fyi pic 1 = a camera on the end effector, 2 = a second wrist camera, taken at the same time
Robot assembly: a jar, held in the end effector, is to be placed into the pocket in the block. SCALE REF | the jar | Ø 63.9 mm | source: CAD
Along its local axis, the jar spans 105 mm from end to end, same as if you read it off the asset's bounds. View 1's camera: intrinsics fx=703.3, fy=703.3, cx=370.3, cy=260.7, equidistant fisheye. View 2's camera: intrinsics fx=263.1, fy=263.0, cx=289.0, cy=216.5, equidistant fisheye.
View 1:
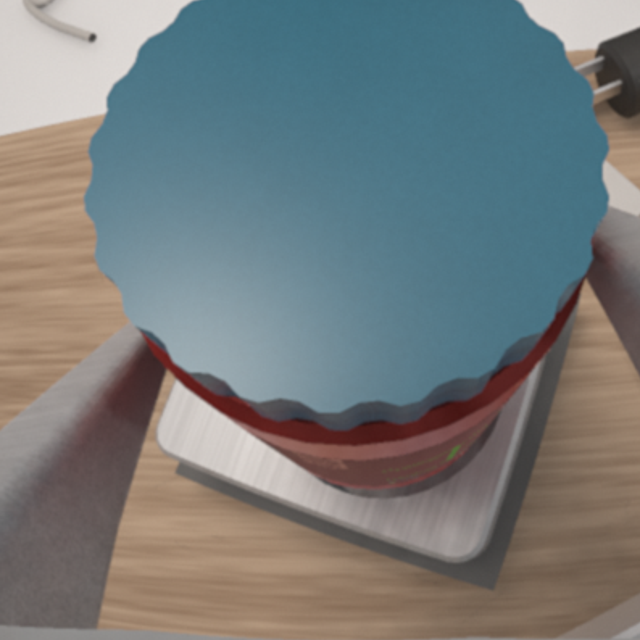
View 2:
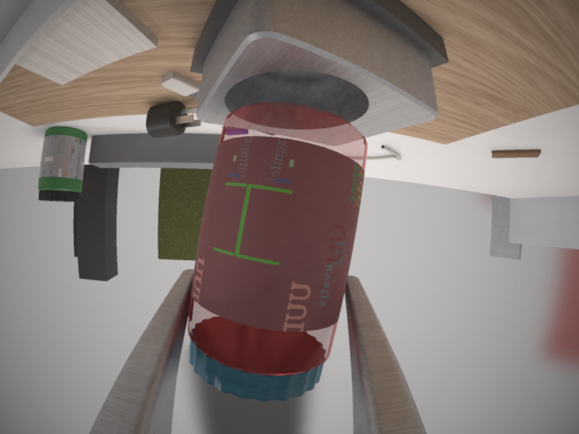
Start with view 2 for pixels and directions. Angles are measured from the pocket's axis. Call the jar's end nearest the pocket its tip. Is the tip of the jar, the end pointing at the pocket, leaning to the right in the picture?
Yes
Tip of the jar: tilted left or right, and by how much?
Right by 8°
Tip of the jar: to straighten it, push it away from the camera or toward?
Toward
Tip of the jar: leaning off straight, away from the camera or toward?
Away
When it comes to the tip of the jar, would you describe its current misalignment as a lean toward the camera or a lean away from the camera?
Away
